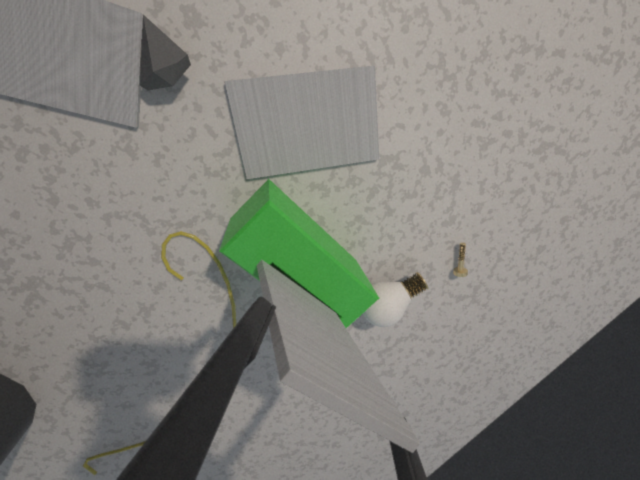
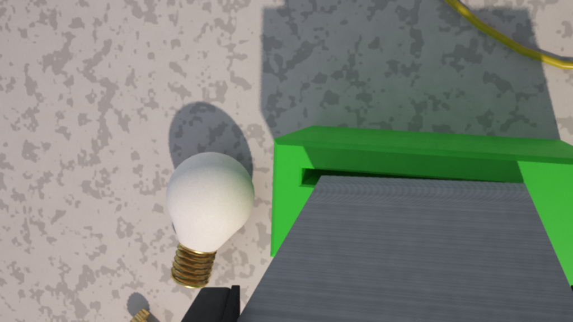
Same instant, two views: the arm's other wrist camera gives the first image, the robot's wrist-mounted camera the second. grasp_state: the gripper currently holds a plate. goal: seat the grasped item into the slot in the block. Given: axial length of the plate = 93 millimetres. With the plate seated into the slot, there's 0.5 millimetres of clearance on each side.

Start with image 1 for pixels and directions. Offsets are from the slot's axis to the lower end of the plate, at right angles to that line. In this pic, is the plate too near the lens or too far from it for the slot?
Too near

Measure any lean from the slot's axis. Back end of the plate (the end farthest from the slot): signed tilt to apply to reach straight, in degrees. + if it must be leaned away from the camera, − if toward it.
7°

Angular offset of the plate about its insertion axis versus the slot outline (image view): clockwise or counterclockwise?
counterclockwise

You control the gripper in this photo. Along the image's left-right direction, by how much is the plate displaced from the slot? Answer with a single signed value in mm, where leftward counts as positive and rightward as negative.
+4 mm

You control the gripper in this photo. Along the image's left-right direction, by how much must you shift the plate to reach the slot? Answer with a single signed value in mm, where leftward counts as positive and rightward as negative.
-4 mm

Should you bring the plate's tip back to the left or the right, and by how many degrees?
The right, 7°

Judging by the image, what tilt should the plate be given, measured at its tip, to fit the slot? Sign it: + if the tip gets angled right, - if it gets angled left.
7°
